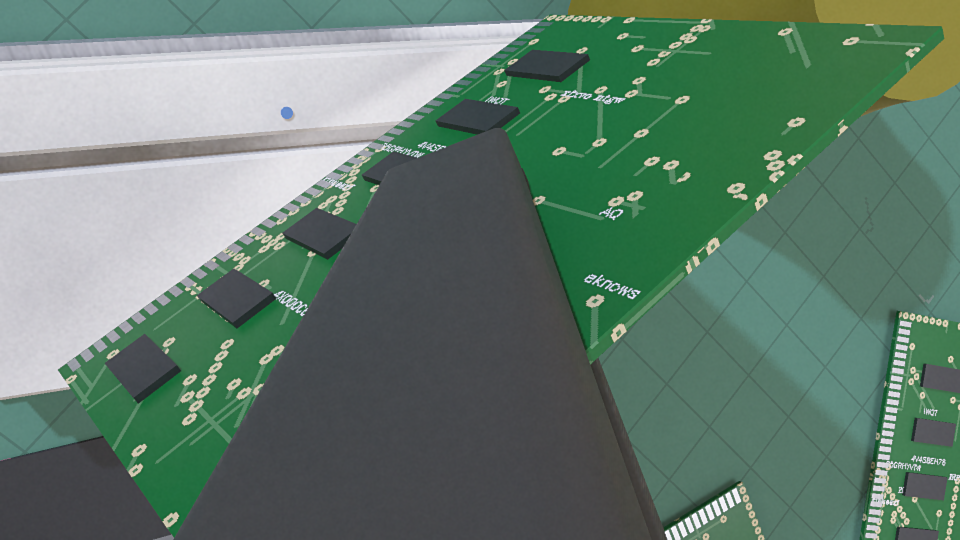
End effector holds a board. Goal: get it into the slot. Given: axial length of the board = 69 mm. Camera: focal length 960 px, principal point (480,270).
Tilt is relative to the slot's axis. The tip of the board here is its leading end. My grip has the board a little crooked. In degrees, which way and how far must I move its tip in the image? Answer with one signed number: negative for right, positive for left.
-13°
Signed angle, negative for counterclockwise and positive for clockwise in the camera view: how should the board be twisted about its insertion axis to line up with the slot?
27°
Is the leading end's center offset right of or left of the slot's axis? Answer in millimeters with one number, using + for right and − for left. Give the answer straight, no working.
3
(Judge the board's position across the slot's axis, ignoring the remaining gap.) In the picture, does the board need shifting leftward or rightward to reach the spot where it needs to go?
It needs shifting leftward.
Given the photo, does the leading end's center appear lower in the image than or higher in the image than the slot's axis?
Lower
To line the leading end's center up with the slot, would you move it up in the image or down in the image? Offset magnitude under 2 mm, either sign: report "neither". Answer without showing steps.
Up
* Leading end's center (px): (332,176)
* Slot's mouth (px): (289,143)
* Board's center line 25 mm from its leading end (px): (419,205)
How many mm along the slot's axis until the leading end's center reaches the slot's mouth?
Can't tell exactly when looking along the axis: probably 6 to 23 mm. A side view would help.
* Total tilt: 13 degrees
